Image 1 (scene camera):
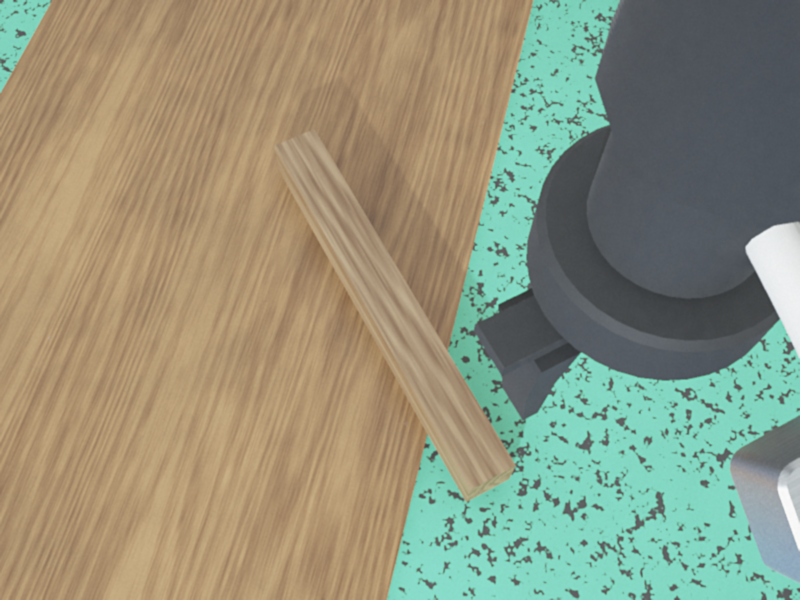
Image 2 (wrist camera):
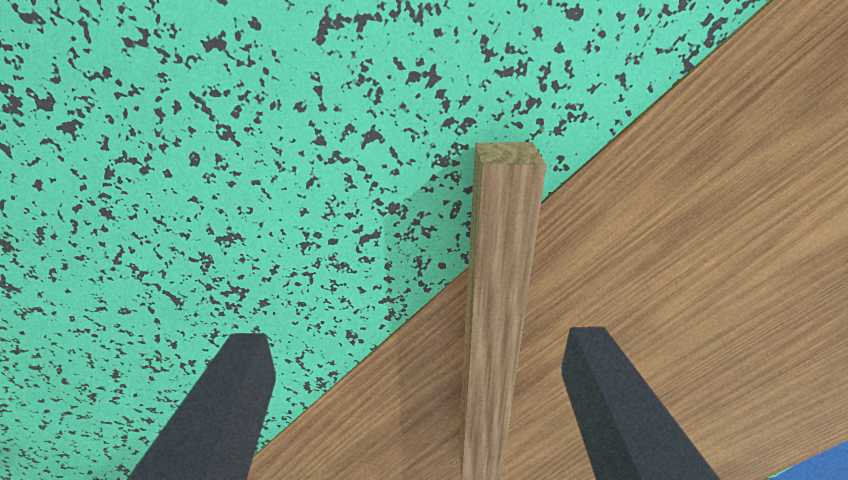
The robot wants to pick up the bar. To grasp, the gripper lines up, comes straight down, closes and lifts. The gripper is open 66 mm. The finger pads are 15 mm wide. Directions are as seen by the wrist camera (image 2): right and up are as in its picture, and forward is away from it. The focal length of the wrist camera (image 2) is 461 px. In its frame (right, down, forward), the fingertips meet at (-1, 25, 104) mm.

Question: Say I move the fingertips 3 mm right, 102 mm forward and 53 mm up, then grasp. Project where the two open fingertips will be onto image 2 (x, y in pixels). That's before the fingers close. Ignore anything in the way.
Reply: (354, 177) and (502, 175)

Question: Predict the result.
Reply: A finger hits the bar on the way in.

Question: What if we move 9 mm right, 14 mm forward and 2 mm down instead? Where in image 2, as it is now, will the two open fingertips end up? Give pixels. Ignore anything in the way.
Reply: (323, 347) and (582, 342)

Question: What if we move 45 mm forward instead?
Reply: (317, 319) and (522, 315)
